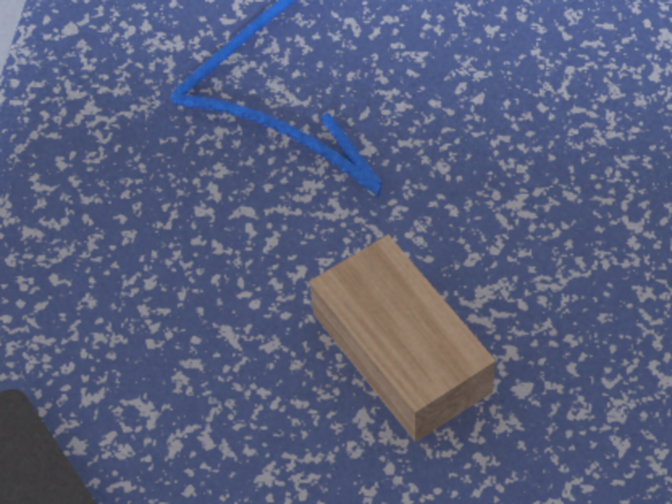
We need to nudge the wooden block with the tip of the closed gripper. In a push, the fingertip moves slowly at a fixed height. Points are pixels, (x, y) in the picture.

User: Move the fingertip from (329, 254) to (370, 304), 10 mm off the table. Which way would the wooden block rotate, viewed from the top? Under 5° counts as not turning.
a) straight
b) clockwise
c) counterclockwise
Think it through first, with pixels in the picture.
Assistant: In the picture, it goes mostly down.
The center of mass is at (401, 337). Projected to the push's height, it's at (401, 342).
The push's line passes through the center of mass.
Pushing down, through the center of mass, slides it with almost no turn.
Answer: a
